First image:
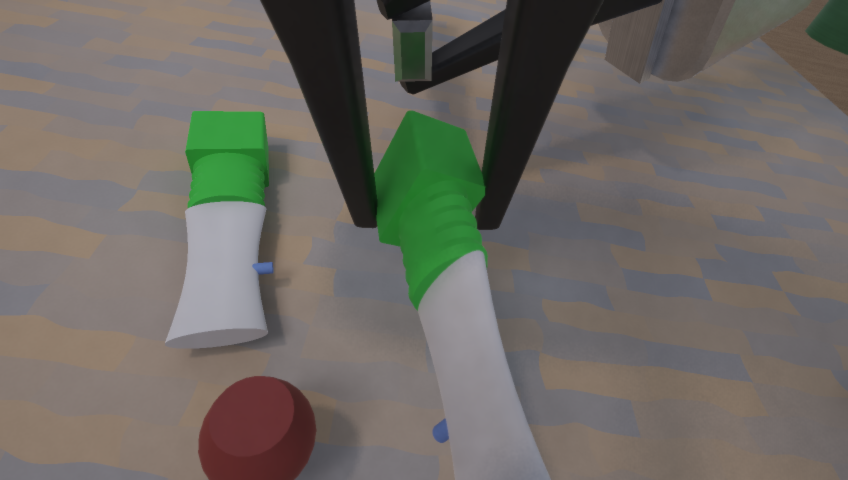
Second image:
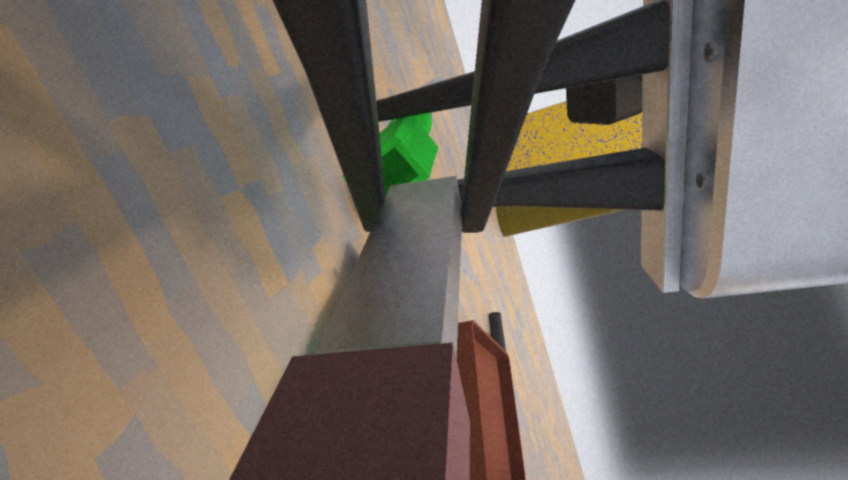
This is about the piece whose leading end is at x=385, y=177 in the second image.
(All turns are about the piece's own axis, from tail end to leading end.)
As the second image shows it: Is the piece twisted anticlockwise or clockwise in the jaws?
anticlockwise
